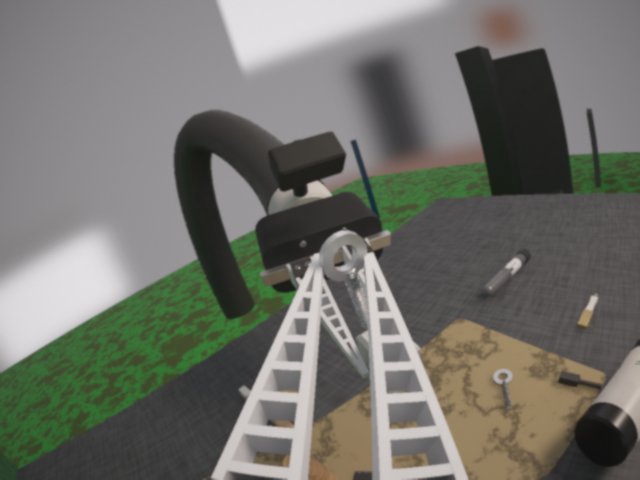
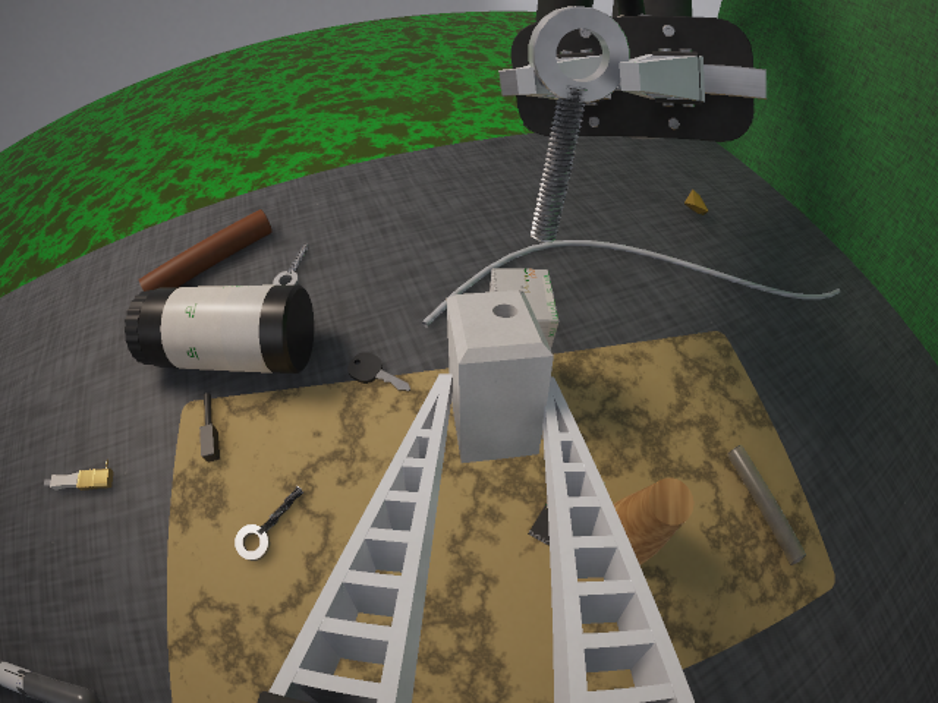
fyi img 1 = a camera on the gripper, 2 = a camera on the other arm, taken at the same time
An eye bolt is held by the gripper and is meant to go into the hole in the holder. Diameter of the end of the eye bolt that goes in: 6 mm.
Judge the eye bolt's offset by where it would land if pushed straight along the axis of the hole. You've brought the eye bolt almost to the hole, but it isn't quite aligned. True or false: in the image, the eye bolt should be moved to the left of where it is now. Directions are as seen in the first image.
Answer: False
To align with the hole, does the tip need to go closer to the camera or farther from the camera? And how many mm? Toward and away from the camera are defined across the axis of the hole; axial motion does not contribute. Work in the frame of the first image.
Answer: 2 mm farther
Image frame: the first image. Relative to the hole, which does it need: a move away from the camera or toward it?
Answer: away
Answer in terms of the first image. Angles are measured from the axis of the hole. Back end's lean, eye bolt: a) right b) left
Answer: b
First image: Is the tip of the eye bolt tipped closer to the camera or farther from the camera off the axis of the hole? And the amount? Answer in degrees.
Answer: 1° closer
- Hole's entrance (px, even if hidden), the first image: [385, 346]
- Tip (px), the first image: [367, 324]
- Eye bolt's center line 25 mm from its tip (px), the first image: [354, 286]
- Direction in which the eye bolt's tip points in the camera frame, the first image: [0.32, 0.80, 0.50]
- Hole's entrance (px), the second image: [505, 310]
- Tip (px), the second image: [542, 237]
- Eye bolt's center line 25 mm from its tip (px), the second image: [565, 130]
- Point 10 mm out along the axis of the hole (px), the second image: [506, 275]
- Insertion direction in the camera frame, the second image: [0.01, 0.80, 0.61]
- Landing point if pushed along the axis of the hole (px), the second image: [536, 314]
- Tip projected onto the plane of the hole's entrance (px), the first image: [371, 350]
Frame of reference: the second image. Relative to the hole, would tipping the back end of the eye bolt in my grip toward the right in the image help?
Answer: No
